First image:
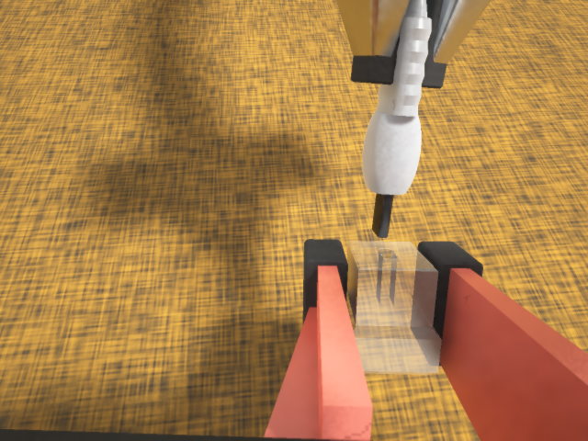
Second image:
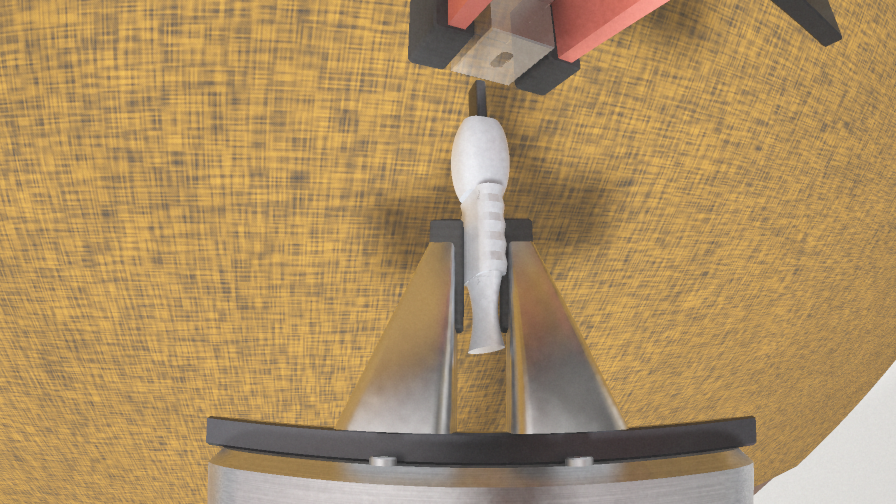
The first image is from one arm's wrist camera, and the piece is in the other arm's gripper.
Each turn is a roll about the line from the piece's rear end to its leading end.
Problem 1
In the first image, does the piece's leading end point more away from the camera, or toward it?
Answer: away
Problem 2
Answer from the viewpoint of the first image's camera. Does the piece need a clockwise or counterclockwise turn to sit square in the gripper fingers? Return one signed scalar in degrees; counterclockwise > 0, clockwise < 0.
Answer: +20.8
